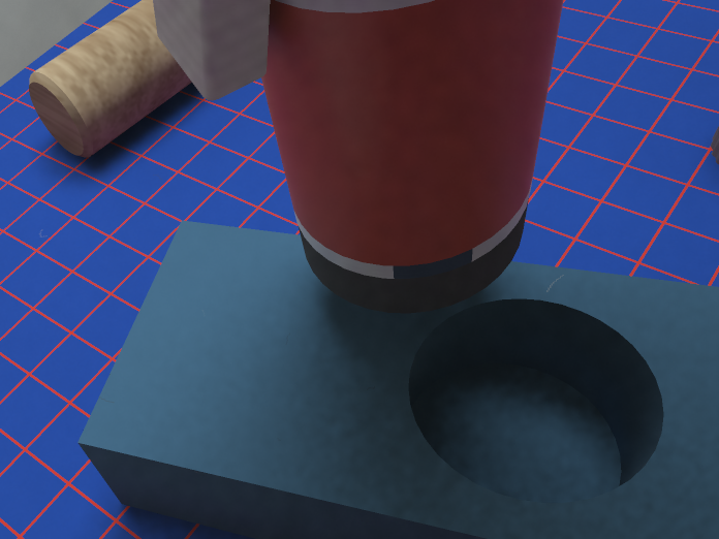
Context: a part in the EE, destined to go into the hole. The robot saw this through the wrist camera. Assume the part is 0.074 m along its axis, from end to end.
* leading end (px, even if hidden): (408, 233)
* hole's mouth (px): (530, 391)
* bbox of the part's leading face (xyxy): [319, 166, 505, 308]
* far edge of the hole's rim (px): (544, 301)
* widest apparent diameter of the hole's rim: 258 px
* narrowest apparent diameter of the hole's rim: 198 px
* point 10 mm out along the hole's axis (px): (548, 347)
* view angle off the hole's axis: 33.8°
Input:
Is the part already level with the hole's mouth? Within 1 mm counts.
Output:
no
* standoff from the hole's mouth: 0.97 cm
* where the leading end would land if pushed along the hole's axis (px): (404, 280)
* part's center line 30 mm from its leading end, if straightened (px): (428, 20)
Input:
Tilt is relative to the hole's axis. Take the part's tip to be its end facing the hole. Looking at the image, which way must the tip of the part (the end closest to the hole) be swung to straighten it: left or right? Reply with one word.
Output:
left
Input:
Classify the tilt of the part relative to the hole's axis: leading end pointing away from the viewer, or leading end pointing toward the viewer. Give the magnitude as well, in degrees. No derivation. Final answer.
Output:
away, 5.3°
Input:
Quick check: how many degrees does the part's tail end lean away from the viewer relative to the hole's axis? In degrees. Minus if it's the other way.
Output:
-5.3
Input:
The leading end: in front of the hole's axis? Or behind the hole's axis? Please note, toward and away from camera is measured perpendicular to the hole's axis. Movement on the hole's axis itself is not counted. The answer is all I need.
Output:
behind
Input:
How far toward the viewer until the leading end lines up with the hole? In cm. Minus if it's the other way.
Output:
1.48
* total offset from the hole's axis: 2.42 cm
